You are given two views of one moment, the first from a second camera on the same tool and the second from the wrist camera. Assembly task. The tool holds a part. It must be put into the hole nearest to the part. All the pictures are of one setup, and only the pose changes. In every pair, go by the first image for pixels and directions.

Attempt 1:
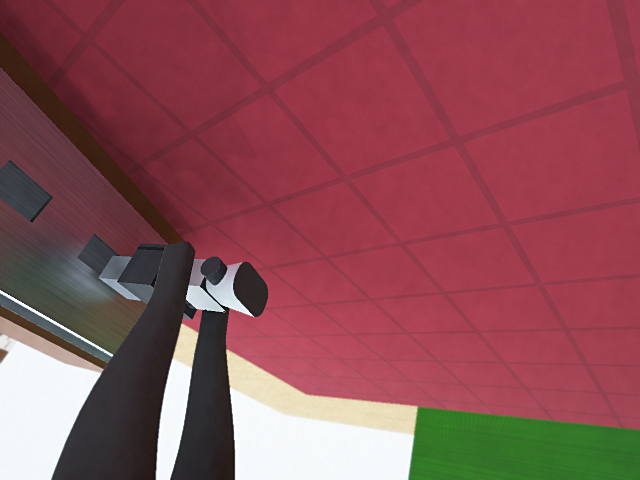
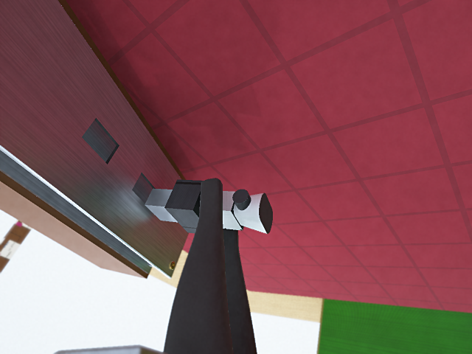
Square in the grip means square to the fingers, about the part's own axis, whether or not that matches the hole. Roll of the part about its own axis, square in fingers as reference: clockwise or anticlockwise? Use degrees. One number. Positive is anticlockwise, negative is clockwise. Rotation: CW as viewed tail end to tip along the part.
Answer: 0.0

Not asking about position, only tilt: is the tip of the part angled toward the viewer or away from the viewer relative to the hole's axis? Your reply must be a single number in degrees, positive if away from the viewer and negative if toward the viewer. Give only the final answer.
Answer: 1.9

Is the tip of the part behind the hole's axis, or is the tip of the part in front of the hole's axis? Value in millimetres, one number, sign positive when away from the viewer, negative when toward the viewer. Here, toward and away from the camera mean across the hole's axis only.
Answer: 6.3

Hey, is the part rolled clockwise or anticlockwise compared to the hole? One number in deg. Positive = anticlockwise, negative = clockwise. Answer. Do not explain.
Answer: 0.0
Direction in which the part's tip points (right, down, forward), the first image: [-0.92, -0.03, 0.40]

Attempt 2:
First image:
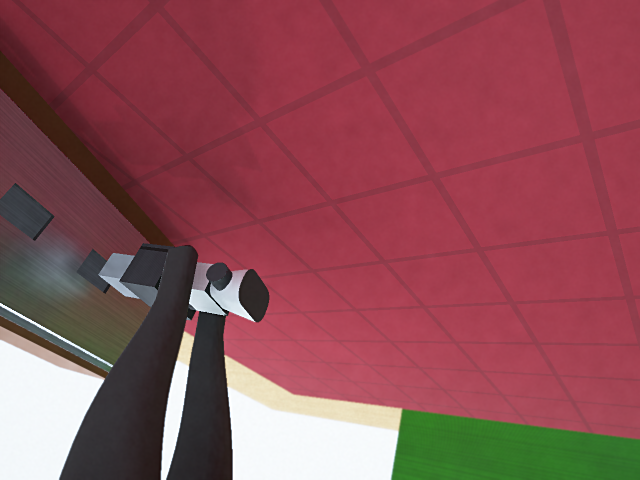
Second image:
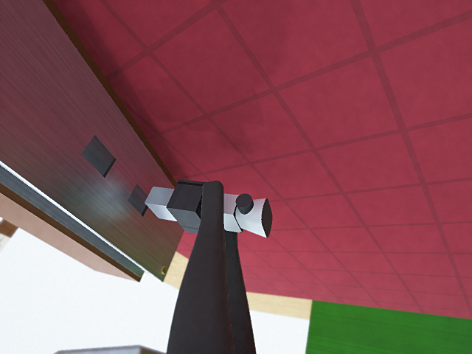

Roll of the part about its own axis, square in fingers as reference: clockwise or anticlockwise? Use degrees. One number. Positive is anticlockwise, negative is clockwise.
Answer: 0.0

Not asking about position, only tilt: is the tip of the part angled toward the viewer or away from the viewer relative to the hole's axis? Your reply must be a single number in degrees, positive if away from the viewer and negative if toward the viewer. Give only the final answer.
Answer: 0.0

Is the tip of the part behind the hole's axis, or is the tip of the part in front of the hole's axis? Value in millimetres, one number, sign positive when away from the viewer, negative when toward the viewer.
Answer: 0.0

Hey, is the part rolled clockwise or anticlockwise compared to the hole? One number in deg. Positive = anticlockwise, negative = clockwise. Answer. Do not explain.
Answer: 0.0
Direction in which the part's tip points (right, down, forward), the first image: [-0.93, -0.09, 0.35]

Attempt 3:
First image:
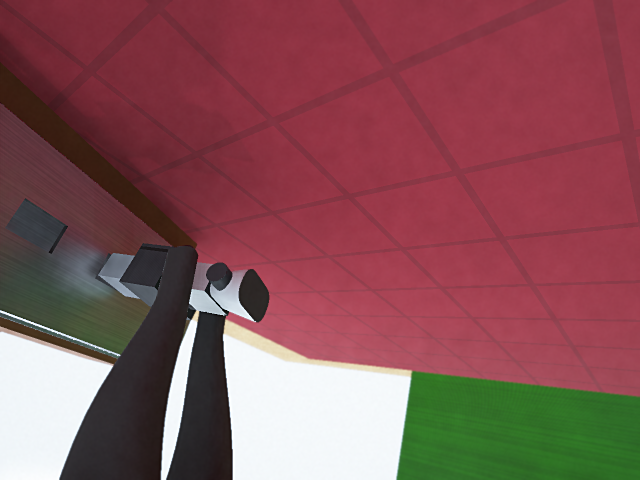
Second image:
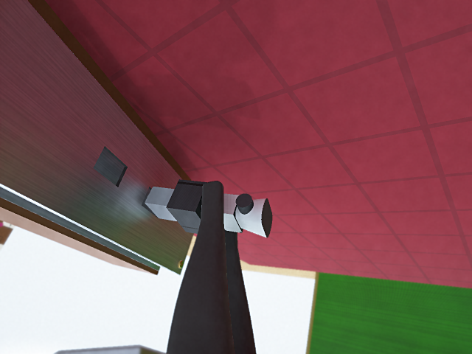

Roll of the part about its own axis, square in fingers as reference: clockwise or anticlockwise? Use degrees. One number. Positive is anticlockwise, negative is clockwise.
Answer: 0.0

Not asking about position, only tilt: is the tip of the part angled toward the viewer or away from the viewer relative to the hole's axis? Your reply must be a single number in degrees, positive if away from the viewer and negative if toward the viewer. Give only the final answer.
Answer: 0.0

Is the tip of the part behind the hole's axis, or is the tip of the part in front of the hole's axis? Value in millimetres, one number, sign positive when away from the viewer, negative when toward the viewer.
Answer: -1.8

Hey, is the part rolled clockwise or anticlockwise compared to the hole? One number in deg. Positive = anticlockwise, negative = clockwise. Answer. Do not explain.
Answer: -6.9
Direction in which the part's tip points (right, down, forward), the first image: [-0.93, -0.09, 0.35]

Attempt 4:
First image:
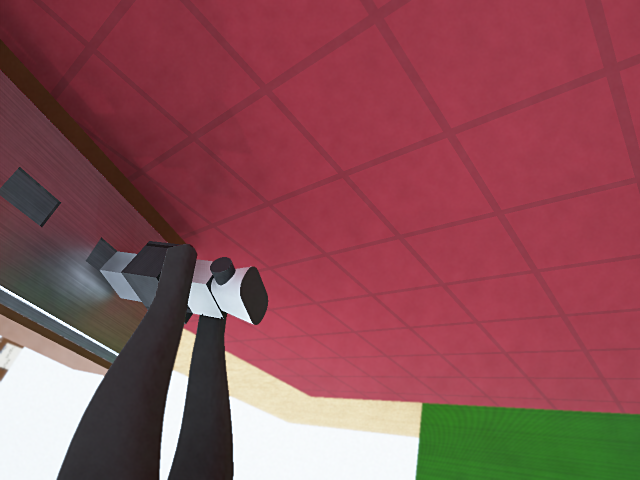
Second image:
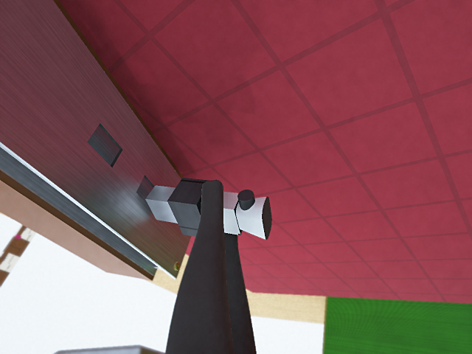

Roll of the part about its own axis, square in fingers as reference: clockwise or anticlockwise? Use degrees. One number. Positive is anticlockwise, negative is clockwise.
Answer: -12.0

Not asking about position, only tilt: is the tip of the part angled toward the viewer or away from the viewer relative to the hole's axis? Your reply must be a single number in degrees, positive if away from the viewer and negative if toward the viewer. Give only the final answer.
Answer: -1.2

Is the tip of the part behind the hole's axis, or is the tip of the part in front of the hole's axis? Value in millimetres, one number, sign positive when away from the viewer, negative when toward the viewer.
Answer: 2.1

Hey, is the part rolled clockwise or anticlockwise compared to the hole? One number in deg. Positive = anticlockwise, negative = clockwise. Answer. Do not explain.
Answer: -12.0
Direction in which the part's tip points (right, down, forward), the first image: [-0.93, -0.09, 0.35]
